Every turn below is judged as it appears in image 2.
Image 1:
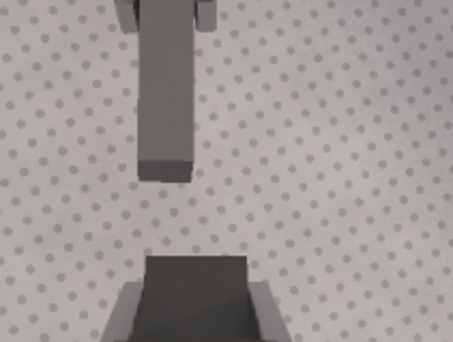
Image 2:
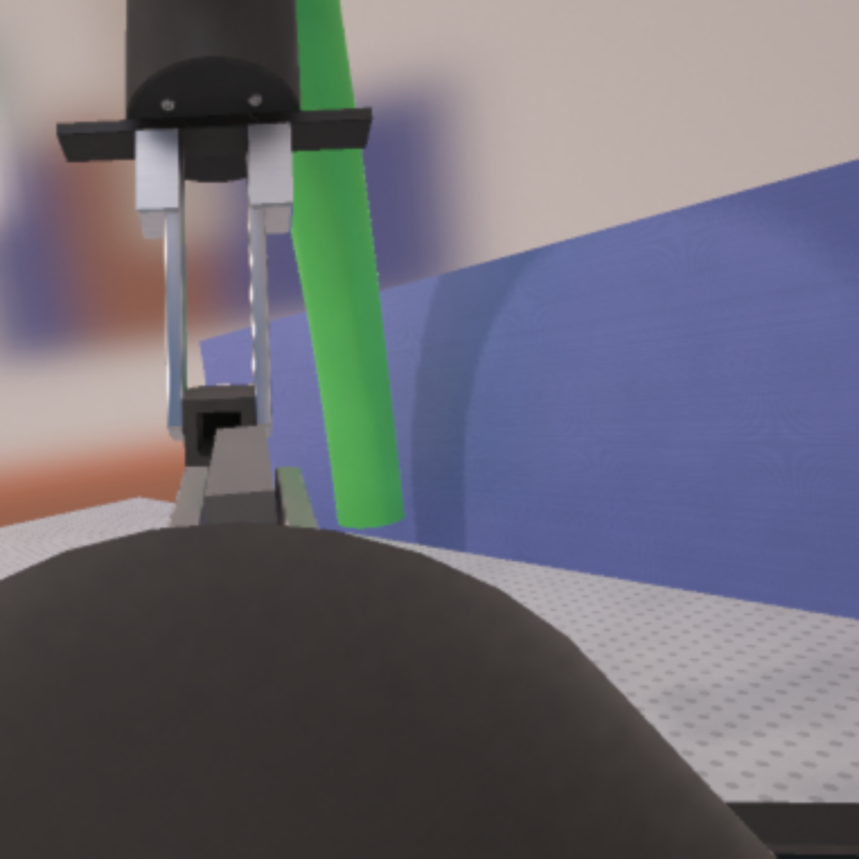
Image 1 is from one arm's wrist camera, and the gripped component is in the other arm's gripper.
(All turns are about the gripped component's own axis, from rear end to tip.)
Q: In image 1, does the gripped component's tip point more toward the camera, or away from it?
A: Toward
